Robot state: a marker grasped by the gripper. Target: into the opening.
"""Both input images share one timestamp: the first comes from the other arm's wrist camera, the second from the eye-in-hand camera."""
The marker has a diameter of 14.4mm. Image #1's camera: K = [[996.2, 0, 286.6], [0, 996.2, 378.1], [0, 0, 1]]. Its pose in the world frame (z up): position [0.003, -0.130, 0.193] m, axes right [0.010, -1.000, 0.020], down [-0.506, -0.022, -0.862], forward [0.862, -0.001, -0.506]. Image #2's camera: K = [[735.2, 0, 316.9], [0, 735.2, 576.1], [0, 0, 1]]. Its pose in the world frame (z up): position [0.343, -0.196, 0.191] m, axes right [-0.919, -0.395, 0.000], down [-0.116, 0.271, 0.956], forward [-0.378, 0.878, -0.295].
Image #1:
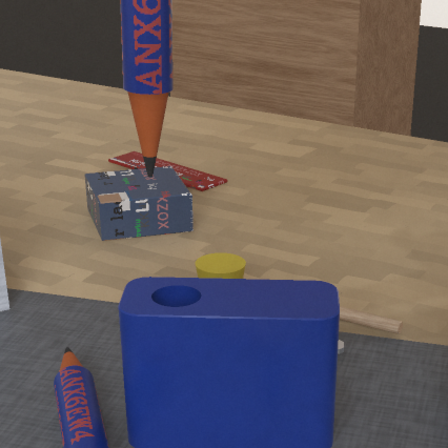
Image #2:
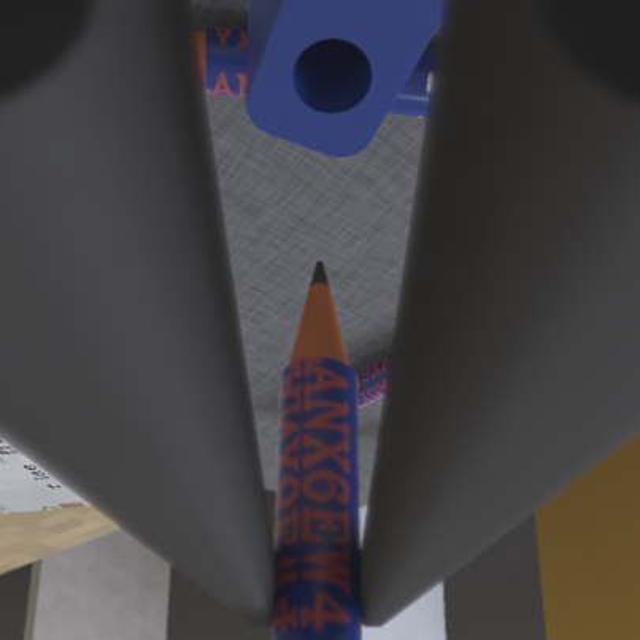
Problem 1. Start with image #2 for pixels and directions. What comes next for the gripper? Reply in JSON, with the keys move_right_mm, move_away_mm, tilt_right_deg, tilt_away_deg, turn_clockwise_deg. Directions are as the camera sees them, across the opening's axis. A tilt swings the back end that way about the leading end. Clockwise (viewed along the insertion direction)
{"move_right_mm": 2.7, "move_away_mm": -5.9, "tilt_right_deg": 0, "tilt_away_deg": 2, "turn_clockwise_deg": 0}
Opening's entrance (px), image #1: (176, 295)
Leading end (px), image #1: (150, 176)
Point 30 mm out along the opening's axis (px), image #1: (172, 208)
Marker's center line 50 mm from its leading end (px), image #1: (146, 3)
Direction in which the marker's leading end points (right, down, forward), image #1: [-0.05, 0.87, 0.49]
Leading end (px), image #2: (319, 263)
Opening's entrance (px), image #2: (332, 77)
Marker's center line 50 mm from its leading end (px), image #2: (317, 498)
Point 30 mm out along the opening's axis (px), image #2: (333, 197)
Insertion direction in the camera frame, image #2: [0.00, -0.96, 0.29]
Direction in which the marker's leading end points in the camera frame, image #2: [0.01, -0.95, 0.32]
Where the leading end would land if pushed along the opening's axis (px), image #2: (319, 104)
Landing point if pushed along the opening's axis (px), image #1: (156, 295)
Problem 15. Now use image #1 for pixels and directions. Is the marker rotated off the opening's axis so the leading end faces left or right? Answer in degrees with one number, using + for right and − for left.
-1.6
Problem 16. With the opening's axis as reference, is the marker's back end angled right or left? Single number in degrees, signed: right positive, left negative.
1.6
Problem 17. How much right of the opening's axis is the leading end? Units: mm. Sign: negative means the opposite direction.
-6
